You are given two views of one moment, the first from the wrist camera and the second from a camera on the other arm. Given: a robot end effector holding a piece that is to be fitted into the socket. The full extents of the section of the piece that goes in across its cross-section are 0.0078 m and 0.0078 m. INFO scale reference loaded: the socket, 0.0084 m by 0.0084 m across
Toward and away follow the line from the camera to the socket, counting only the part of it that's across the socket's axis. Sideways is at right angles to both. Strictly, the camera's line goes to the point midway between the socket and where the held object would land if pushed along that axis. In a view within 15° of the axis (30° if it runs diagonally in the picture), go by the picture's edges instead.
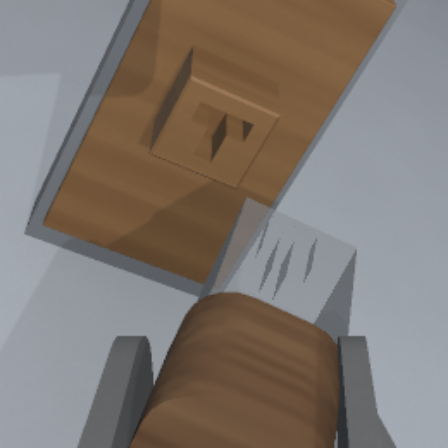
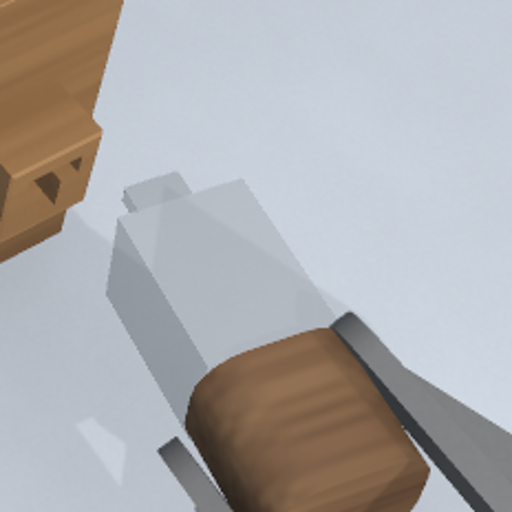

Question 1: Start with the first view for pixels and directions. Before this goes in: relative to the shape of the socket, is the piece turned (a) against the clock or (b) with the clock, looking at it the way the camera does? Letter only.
a

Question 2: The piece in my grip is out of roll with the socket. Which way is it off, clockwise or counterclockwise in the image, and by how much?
Counterclockwise, by 4°.

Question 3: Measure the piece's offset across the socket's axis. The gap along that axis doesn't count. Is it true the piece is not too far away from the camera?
No

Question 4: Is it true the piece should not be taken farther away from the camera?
Yes

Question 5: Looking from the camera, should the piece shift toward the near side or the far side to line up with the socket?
Near side

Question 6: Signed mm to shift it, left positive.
9.8 mm

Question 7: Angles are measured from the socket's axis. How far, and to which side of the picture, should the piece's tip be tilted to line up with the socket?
10° to the left

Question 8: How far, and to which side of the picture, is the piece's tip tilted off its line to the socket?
10° to the right

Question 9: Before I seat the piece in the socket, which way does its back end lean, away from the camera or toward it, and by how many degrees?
Toward the camera, by 8 degrees.

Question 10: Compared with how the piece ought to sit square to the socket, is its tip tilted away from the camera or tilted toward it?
Away from the camera

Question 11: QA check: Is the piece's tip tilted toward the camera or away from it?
The tip is tilted 8° away from the camera.
